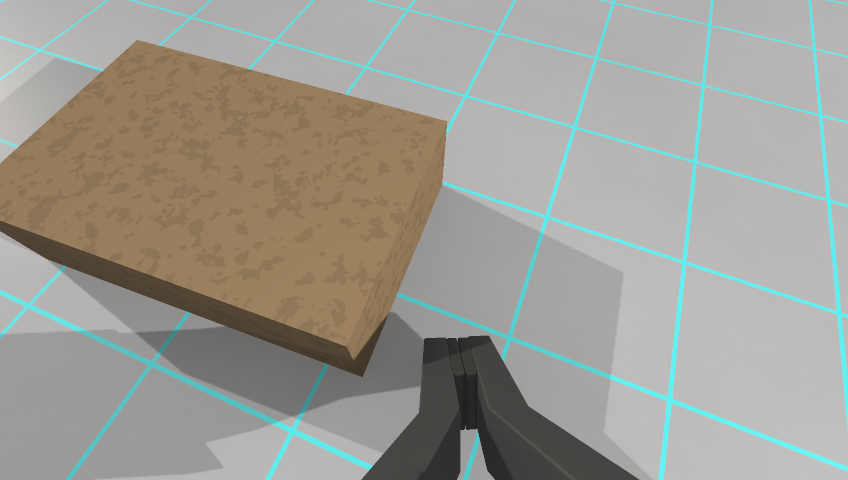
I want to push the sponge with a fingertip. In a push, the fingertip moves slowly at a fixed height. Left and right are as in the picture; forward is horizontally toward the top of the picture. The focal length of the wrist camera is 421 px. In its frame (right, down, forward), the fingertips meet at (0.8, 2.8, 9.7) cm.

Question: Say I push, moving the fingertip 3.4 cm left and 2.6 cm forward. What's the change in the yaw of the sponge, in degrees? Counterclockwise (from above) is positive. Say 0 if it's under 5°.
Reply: 0

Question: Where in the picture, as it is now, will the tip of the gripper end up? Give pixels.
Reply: (324, 261)

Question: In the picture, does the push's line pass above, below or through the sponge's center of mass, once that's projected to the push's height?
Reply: Through it

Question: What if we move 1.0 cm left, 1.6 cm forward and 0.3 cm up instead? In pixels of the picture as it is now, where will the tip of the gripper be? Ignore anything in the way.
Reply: (414, 292)

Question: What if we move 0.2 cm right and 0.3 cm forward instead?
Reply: (464, 351)

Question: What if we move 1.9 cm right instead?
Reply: (539, 363)

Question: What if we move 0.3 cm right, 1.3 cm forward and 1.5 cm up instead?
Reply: (471, 286)

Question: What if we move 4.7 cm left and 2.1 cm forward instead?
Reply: (269, 280)

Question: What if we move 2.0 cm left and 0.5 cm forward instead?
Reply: (370, 342)

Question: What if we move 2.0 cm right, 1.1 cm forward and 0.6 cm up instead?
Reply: (541, 309)
